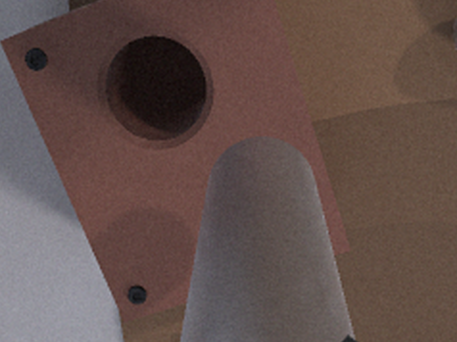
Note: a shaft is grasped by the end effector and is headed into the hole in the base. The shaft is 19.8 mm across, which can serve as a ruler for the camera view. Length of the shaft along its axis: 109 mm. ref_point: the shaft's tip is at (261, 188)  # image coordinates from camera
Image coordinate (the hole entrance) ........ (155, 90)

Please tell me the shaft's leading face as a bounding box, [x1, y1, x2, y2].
[218, 145, 303, 228]

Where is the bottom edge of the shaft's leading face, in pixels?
(260, 228)

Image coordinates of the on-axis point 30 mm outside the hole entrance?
(136, 121)

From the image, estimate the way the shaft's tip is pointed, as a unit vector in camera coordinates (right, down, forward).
[0.04, -0.44, 0.90]

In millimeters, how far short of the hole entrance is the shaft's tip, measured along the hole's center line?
Unclear when looking along the axis: roughly 13 to 32 mm. A side view would help.

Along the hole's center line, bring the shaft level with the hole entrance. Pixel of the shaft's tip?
(260, 160)

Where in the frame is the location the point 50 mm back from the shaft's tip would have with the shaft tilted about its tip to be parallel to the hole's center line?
(264, 291)

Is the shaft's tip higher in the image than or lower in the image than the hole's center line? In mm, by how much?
lower, 14 mm

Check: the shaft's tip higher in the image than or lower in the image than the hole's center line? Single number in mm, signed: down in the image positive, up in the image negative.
+14

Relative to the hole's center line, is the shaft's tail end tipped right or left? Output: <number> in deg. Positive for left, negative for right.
0.0

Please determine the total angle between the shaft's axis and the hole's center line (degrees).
0.0 deg
